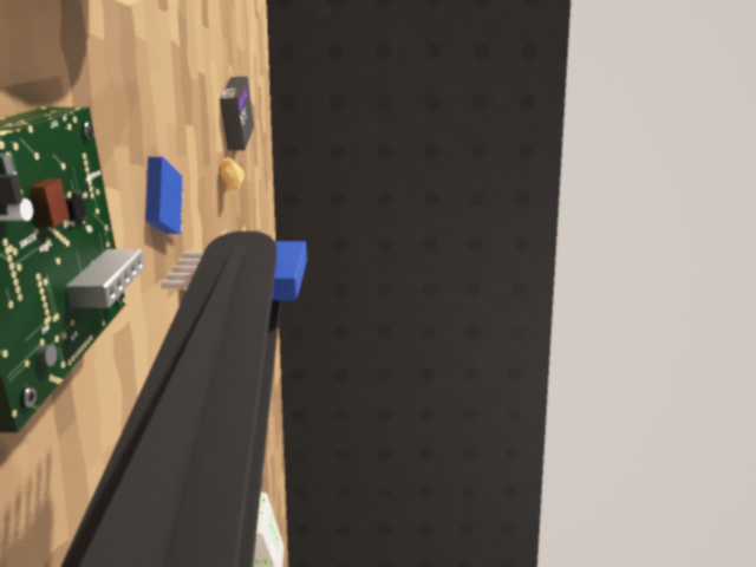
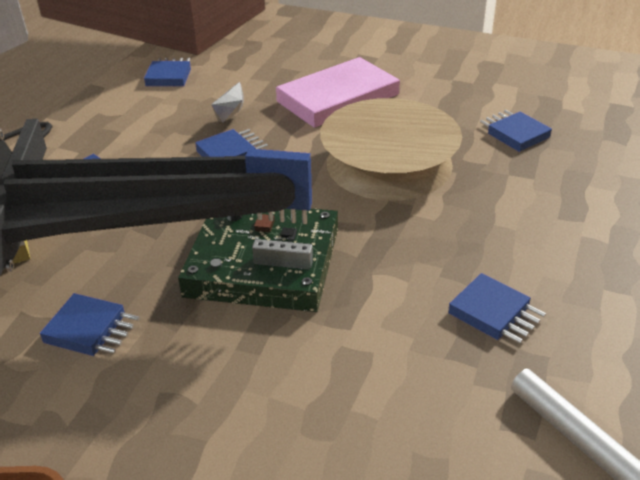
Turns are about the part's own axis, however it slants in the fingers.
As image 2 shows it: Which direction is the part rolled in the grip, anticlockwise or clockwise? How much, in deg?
14 degrees clockwise
